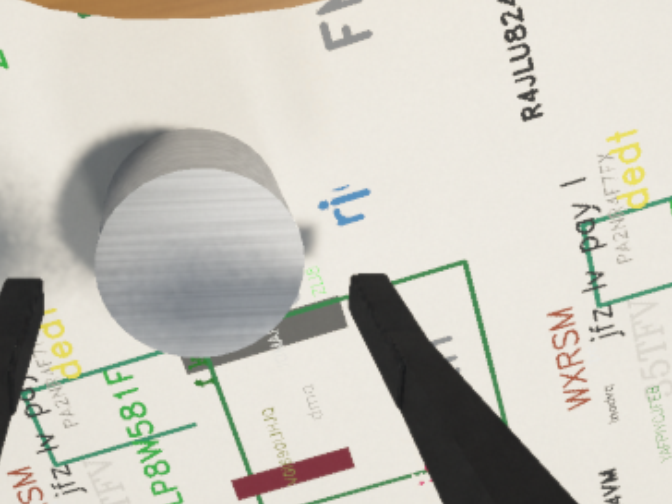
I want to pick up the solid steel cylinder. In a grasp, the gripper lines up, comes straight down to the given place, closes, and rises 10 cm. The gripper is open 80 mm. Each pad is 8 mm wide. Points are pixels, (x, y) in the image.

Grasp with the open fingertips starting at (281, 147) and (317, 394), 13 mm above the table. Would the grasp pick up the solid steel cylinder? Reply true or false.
false
